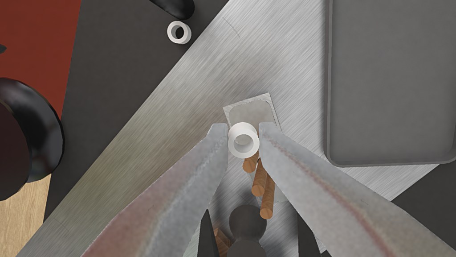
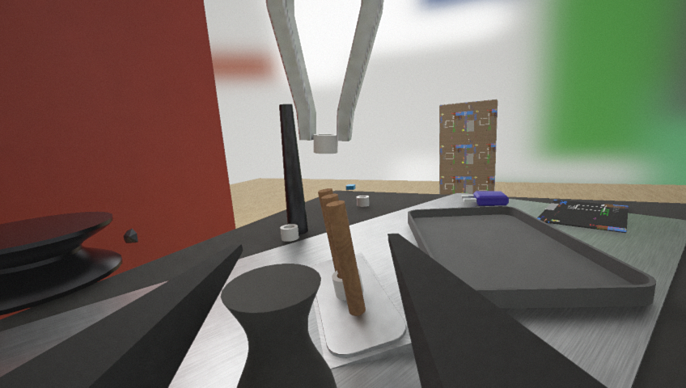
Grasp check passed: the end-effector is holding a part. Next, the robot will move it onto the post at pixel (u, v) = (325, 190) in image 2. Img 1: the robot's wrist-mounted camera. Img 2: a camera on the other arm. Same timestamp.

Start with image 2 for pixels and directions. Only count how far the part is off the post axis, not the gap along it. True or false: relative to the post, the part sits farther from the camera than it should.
True
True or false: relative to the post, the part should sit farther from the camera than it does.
False
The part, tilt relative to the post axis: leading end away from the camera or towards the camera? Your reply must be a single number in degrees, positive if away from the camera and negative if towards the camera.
+3
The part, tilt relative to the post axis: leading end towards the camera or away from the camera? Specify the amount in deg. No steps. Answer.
Away, 3°
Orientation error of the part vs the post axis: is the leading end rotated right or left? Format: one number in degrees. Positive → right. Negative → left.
-11
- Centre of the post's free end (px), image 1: [249, 166]
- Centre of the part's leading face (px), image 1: [242, 136]
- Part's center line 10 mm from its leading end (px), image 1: [243, 141]
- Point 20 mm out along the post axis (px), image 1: [245, 179]
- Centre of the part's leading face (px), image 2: [325, 152]
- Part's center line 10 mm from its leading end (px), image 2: [325, 139]
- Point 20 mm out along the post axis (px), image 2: [318, 160]
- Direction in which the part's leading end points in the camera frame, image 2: [-0.01, 0.97, 0.25]
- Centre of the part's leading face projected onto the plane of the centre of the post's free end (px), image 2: [331, 181]
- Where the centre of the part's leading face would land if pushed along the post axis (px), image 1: [247, 126]
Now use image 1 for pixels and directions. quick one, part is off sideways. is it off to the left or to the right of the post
to the left
